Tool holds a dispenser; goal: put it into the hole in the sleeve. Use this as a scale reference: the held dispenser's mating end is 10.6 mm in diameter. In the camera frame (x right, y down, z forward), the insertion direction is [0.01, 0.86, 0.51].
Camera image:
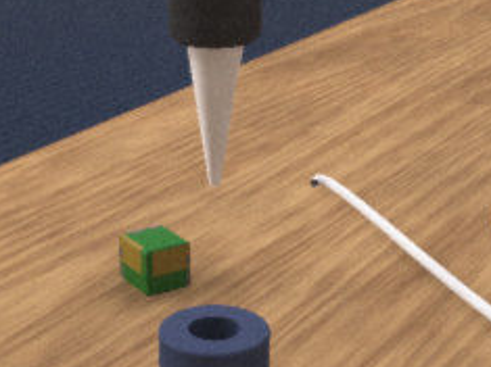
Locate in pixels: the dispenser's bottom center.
(214, 184)

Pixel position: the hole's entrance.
(214, 328)

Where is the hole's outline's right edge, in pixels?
(240, 328)

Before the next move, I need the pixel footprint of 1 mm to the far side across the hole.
2.2

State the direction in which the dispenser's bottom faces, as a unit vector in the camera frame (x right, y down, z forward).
[0.01, 0.86, 0.51]

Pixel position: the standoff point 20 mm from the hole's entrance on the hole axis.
(214, 239)

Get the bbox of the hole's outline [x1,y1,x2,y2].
[187, 316, 240, 340]

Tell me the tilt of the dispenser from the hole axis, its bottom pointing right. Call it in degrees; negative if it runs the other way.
0

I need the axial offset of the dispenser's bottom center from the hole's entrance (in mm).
32 mm

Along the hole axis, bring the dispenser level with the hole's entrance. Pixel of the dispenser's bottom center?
(214, 328)

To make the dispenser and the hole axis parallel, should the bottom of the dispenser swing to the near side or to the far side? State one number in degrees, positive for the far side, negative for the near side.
0
